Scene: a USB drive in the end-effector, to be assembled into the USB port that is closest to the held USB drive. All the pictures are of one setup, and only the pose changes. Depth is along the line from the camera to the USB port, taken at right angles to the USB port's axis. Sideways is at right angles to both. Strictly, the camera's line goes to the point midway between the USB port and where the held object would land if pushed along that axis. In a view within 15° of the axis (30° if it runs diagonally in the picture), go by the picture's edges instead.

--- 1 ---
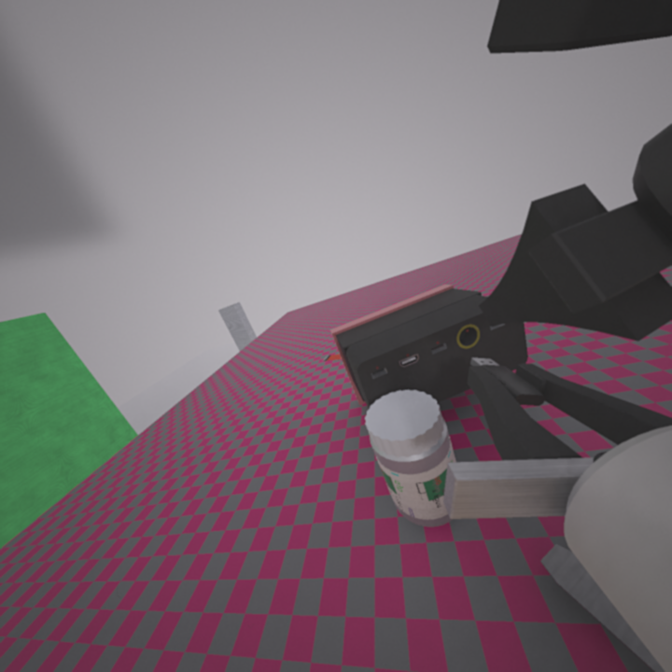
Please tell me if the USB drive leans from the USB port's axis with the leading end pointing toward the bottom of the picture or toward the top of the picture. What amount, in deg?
8° up

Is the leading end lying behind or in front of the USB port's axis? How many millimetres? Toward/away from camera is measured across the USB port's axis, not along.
2 mm behind

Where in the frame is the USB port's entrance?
(439, 348)

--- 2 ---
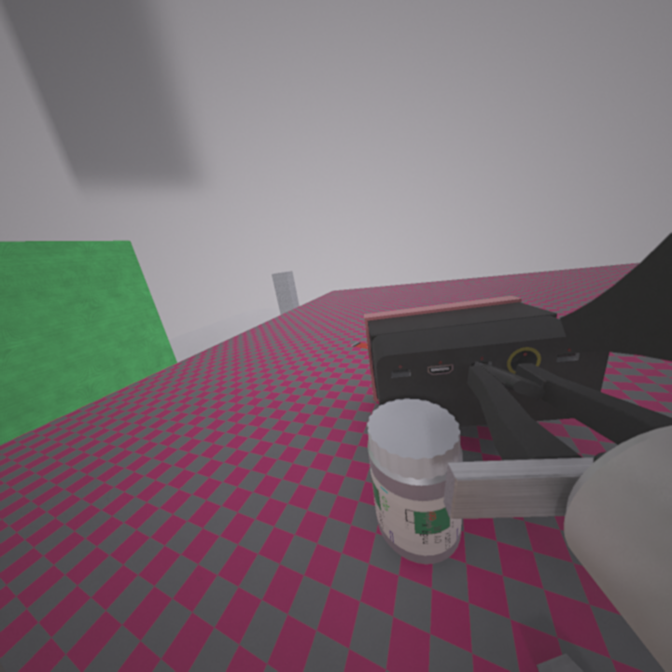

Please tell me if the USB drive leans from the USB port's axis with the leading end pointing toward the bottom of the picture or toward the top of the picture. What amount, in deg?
8° down

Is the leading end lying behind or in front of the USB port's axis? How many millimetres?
0 mm

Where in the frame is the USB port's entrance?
(481, 365)

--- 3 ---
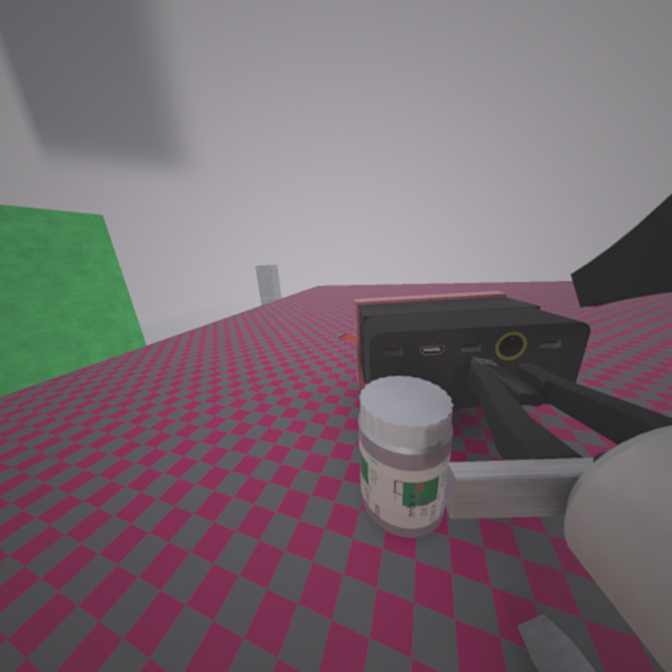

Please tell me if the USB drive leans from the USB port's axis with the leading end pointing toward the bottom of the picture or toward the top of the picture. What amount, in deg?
0°

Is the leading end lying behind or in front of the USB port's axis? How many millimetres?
5 mm behind

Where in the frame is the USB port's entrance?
(471, 348)
